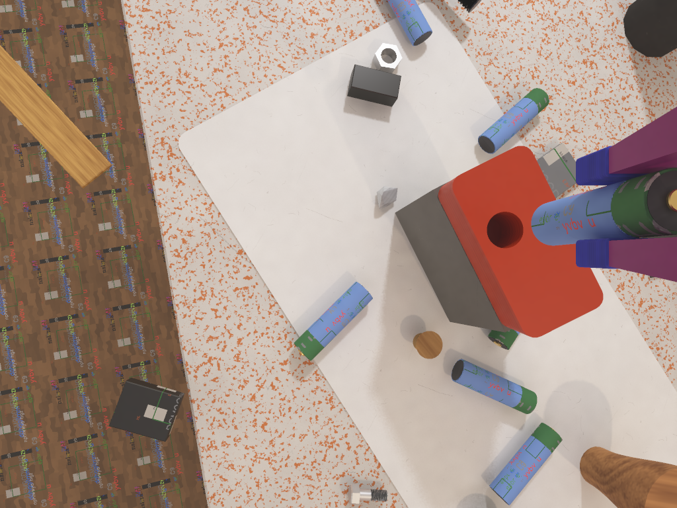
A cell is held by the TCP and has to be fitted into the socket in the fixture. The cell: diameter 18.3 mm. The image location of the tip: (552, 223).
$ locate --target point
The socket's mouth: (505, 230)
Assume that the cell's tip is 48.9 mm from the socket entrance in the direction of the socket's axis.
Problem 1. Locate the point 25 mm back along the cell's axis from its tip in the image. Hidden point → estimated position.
(588, 217)
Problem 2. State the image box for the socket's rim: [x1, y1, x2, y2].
[486, 211, 523, 248]
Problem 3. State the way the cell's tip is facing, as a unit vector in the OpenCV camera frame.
[-0.03, 0.03, 1.00]
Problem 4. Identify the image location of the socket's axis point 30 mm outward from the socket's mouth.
(529, 226)
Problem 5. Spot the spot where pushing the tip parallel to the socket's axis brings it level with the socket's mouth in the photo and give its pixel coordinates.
(507, 230)
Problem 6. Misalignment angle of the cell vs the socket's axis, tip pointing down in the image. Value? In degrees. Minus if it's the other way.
1
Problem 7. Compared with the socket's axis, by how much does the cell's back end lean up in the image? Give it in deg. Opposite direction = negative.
1
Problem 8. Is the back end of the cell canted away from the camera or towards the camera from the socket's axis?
Away
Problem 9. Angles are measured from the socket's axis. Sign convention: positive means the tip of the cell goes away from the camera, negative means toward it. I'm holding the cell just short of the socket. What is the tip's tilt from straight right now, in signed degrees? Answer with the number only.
-2
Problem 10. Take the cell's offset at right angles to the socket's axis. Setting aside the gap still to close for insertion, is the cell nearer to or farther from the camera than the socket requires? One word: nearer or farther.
farther
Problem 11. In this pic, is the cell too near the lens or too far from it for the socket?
Too far
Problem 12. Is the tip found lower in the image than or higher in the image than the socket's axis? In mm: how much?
Lower, 0.3 mm
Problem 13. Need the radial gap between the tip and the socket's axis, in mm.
1.1 mm
